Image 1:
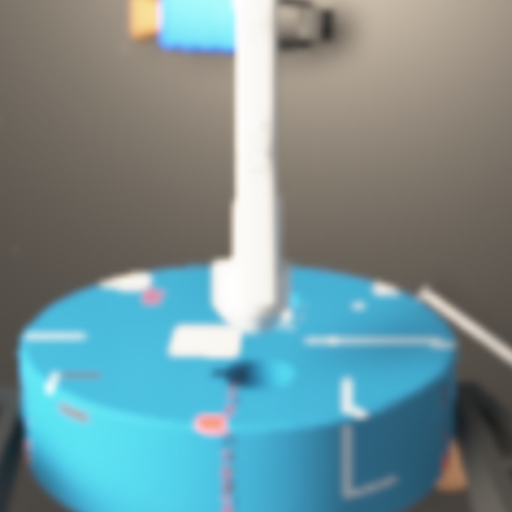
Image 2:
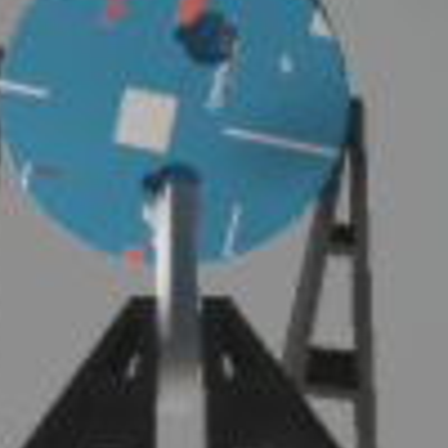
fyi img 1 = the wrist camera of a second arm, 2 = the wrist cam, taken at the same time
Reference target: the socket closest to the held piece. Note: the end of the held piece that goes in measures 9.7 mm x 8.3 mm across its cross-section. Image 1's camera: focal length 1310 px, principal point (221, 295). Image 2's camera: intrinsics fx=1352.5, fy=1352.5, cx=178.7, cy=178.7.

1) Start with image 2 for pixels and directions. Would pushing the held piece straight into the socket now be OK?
Yes. It's lined up and straight, so guide it straight in.
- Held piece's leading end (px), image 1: (258, 326)
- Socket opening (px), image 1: (258, 374)
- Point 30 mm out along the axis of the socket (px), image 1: (257, 148)
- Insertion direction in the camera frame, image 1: [0.01, 0.94, 0.34]
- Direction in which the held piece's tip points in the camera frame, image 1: [0.01, 0.94, 0.34]
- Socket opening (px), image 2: (176, 187)
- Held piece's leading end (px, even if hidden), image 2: (176, 201)
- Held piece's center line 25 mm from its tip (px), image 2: (176, 263)
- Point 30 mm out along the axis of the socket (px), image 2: (176, 259)
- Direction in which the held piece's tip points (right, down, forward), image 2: [0.00, -0.37, 0.93]
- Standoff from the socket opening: 6.7 mm
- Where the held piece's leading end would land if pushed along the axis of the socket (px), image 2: (176, 187)
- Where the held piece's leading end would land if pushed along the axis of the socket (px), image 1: (258, 374)
